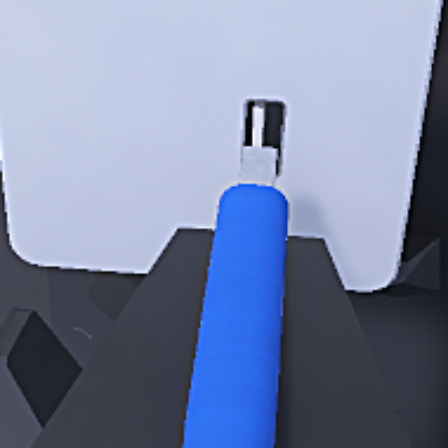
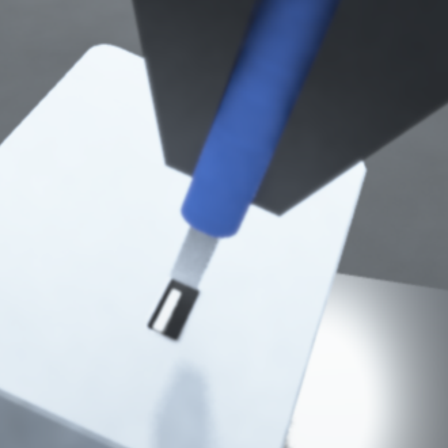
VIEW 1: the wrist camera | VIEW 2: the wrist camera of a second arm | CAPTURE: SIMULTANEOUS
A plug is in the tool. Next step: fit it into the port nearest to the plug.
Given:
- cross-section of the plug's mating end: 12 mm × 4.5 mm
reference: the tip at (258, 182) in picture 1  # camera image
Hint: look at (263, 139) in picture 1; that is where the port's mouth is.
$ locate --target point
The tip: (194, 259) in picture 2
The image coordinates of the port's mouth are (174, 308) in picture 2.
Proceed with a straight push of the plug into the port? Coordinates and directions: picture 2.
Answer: Yes. It's lined up and straight, so push it straight in.
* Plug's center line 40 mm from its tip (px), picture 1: (233, 415)
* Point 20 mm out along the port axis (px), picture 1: (253, 227)
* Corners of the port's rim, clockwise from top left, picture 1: (246, 100), (283, 103), (278, 176), (243, 173)
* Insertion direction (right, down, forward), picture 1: [0.06, -0.55, 0.83]
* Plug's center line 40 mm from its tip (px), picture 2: (289, 33)
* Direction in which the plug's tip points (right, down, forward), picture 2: [-0.32, 0.77, 0.56]
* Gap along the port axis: 10.4 mm
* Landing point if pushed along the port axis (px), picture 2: (174, 308)
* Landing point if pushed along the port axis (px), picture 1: (262, 138)
